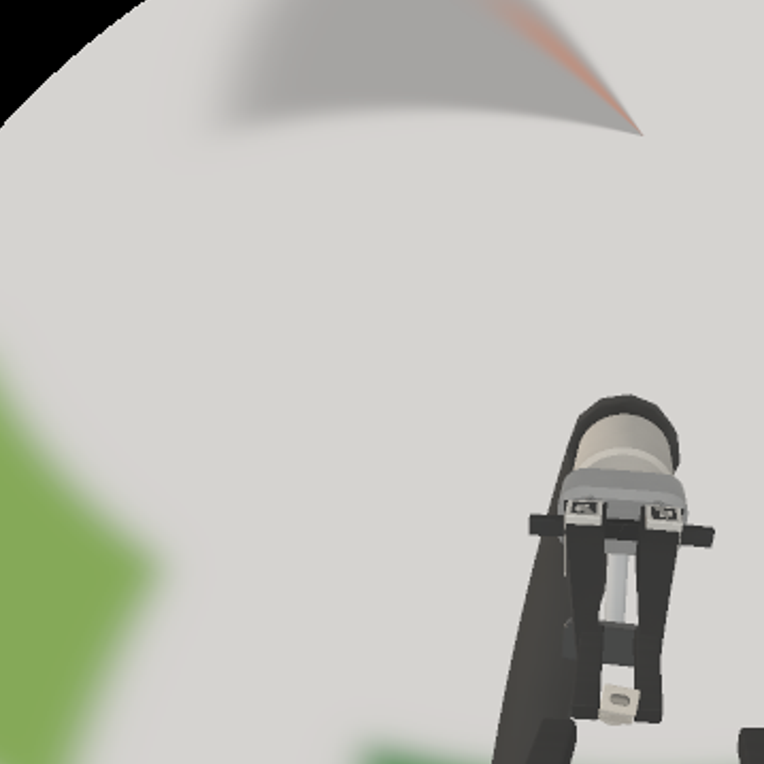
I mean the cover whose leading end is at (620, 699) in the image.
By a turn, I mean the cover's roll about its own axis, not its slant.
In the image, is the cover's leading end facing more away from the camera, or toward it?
toward
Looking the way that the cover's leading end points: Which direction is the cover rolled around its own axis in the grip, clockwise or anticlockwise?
anticlockwise
